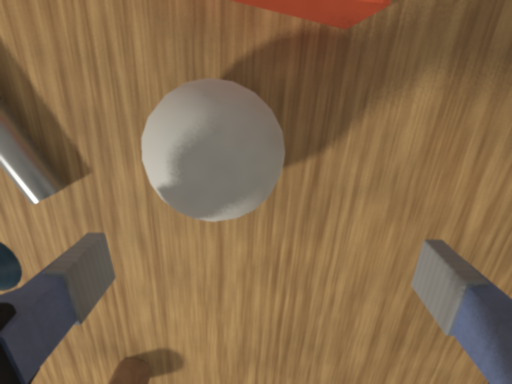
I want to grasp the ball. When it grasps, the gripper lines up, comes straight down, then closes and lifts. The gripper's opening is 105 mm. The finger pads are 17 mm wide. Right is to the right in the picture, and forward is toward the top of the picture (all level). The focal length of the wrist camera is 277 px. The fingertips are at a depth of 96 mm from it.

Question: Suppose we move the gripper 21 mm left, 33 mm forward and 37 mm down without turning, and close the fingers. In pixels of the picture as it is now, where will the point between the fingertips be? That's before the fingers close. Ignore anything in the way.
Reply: [213, 141]

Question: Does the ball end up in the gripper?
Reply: Yes.
